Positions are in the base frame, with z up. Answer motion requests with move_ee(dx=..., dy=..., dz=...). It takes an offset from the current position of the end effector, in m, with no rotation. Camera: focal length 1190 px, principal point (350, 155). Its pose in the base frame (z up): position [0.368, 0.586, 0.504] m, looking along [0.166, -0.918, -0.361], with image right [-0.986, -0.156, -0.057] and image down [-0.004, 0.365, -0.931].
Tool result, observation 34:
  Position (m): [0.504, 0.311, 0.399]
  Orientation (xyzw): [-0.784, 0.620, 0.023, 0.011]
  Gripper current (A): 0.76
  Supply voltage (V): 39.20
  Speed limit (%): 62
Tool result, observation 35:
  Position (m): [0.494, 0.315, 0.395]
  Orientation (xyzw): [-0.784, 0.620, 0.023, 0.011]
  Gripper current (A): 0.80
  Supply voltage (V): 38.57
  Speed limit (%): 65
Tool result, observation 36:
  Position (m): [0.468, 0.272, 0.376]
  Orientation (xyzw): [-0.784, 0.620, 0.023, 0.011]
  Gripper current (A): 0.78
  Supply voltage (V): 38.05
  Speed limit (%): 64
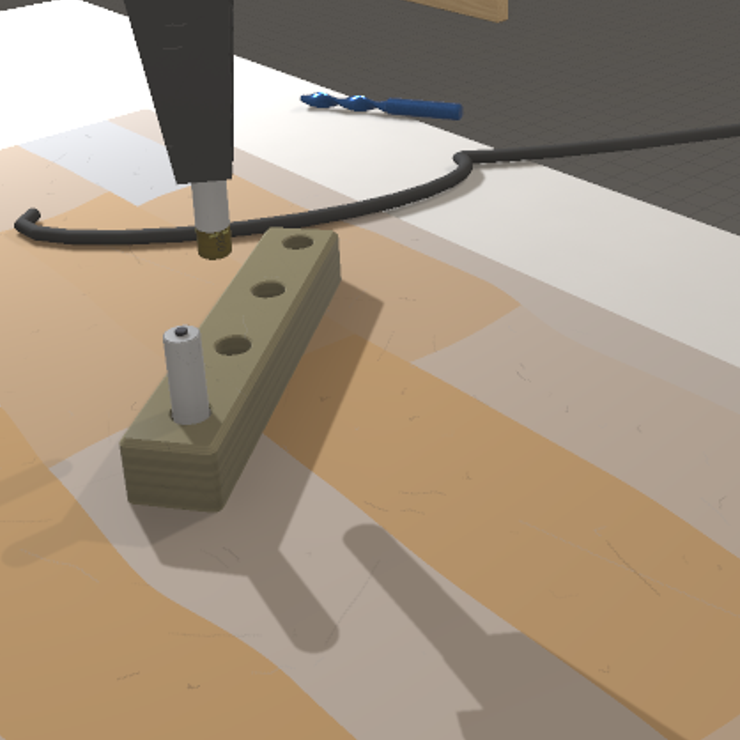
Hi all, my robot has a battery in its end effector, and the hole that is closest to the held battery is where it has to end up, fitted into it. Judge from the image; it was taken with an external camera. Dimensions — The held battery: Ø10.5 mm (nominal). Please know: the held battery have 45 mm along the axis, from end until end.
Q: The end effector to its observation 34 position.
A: move_ee(dx=0.036, dy=0.039, dz=0.023)
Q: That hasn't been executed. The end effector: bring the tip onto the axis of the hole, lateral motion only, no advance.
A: move_ee(dx=-0.003, dy=0.002, dz=0.000)
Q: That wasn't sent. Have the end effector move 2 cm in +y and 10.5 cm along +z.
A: move_ee(dx=0.000, dy=0.020, dz=0.105)
